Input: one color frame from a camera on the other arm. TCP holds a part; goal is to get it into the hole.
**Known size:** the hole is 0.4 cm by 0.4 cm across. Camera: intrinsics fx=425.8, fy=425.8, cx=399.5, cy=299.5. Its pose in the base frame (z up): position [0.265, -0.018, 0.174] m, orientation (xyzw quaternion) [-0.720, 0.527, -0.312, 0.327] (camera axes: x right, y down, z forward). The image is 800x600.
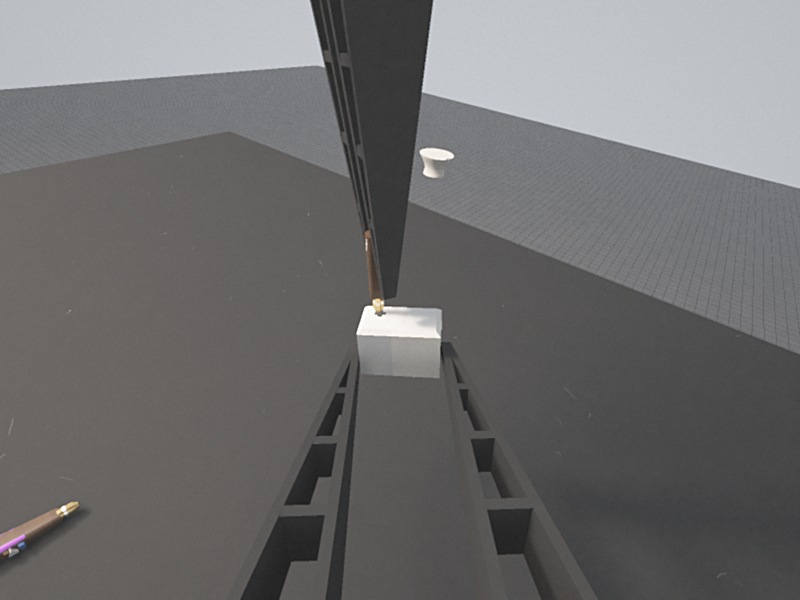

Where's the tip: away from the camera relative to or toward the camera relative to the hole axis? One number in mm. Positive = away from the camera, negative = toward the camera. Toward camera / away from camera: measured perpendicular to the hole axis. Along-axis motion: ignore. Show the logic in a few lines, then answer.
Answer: Tip at (378, 311), hole at (380, 313)
Gap along the axis ≈ 0.2 mm
Pushed straight in, it lands at (378, 311)
Its miss has a component of 1.7 px away from the camera
Scale that way ≈ 1.62 px/mm
Offset = 1.7 / 1.62 = 1.0 mm
Answer: 1.0

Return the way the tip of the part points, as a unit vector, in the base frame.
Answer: [-0.01, -0.06, -1.00]

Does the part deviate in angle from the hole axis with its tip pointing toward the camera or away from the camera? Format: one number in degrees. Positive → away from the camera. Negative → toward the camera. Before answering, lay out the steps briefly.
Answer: If it were straight, the part would be seen about 56° from end-on
It's seen about 53° from end-on
Its rear end leans 56 - 53 = 3° toward the camera, so its tip points away from the camera
Answer: 3

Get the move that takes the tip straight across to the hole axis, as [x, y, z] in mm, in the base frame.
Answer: [-0.8, -0.9, 0.2]

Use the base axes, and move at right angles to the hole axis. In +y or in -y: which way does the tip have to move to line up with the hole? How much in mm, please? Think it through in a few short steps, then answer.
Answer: Move right ≈ 0.6 mm, along [0.33, -0.94, 0.13]
Move away from the camera ≈ -1.0 mm, along [0.94, 0.32, -0.08]
y: 0.6 × -0.94 + -1.0 × 0.32 = -0.9 mm
Answer: 0.9 mm -y

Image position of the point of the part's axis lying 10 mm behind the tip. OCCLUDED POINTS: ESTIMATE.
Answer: (378, 287)

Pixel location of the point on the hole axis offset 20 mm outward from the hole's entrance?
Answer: (376, 261)

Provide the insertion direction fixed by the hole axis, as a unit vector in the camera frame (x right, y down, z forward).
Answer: [0.03, 0.84, 0.54]

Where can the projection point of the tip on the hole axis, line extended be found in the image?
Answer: (380, 312)
